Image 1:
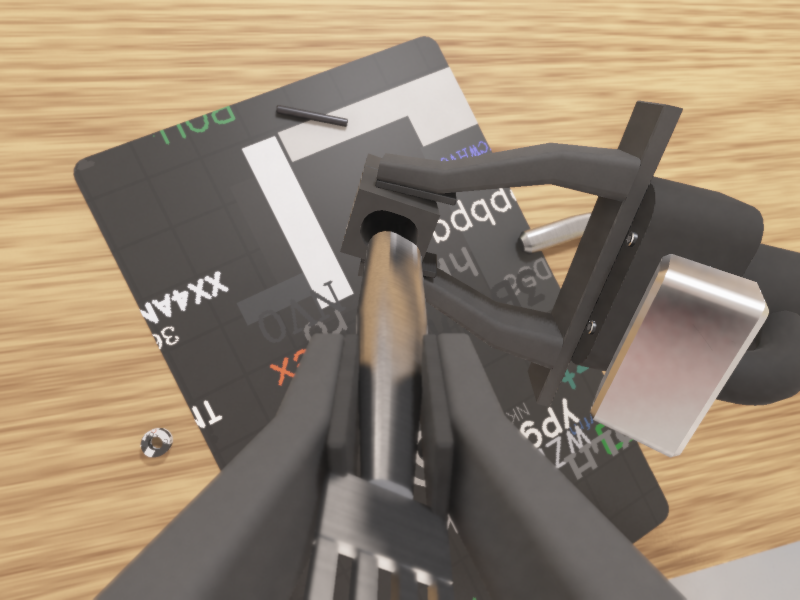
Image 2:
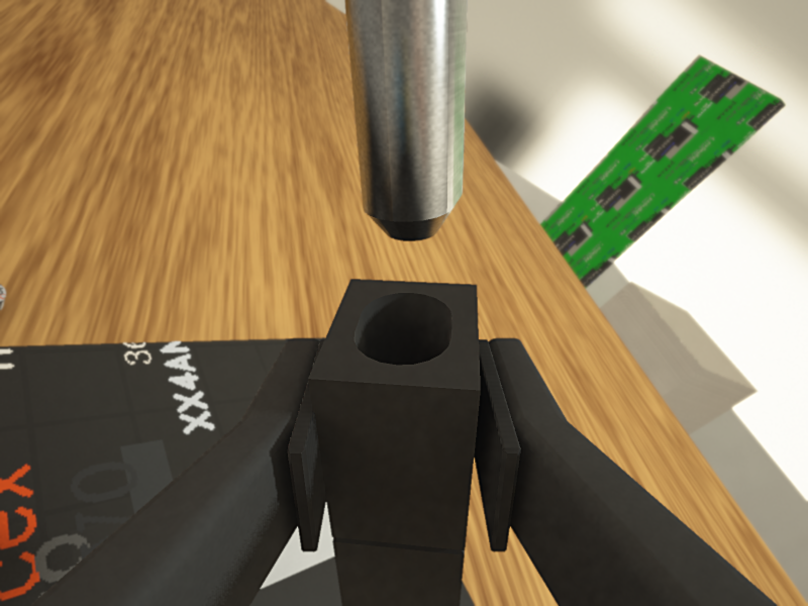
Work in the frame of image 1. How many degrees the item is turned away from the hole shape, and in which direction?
12° clockwise

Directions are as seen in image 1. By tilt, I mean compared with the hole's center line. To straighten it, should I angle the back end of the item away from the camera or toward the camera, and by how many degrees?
Toward the camera, 2 degrees

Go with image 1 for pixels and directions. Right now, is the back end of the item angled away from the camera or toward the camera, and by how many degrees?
Away from the camera, 2 degrees

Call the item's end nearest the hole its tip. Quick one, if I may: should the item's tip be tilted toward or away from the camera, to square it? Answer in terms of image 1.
Away

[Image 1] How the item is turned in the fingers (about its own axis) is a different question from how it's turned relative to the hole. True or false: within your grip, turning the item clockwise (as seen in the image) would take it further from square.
True

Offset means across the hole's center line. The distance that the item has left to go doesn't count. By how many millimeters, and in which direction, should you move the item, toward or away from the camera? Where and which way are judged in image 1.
1.3 mm away from the camera

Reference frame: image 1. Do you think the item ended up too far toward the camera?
Yes

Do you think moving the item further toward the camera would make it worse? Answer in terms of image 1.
Yes

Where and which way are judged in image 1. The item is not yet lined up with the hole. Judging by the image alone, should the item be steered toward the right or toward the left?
Toward the left
